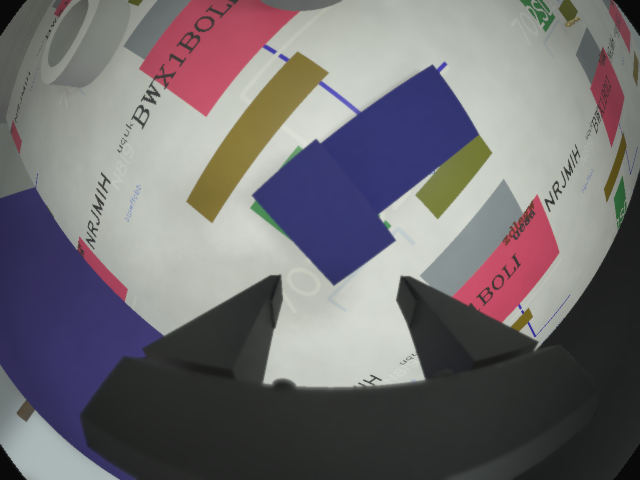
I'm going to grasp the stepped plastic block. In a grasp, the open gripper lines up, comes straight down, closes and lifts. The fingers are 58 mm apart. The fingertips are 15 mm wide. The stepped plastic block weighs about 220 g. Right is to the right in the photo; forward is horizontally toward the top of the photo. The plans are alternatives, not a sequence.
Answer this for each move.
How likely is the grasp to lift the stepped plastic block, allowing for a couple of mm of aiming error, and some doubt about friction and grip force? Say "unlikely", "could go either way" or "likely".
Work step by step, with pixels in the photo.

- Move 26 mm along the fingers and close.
Open fingertips: [289, 264] and [386, 265]
Their height above the table: 42 mm
Way in: clear.
The fingers overlap it by 23 mm from their tips.
They meet a corner or a slope.
That's too steep for friction to hold.
Answer: unlikely

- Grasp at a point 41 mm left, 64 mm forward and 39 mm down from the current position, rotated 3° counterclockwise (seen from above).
Open fingertips: [224, 160] and [318, 151]
Their height above the table: 28 mm
Way in: a finger hits the stepped plastic block at [318, 164].
Answer: unlikely
